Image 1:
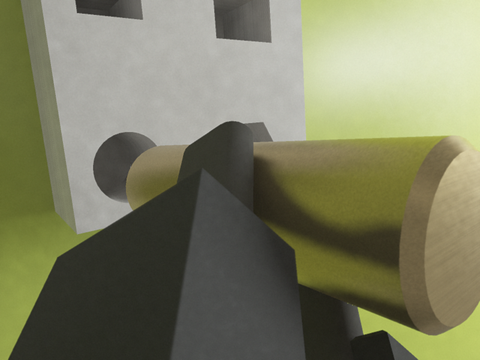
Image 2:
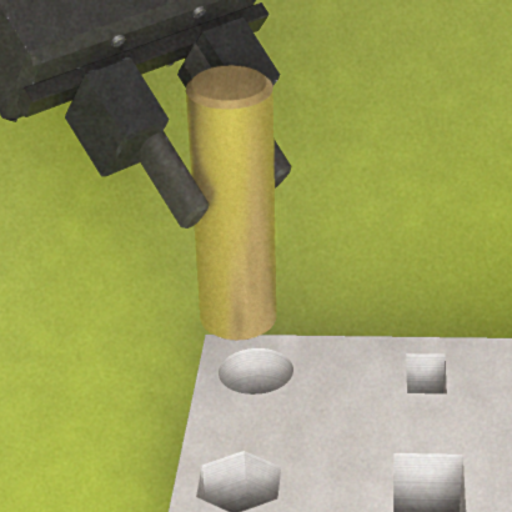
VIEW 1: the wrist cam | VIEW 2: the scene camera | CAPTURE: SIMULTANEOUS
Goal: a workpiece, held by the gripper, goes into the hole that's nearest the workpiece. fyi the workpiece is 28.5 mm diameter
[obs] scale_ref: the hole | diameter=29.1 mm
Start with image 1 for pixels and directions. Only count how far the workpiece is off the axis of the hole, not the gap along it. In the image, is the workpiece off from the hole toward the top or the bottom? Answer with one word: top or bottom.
bottom

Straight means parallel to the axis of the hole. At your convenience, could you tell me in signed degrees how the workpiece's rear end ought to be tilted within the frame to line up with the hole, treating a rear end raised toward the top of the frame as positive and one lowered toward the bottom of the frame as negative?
-2.3°

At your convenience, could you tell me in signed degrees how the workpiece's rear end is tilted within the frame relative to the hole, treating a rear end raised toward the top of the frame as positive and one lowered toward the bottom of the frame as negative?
+2.3°

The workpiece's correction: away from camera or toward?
Toward the camera.

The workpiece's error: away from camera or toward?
Away from the camera.

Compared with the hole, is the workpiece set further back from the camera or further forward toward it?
Further back
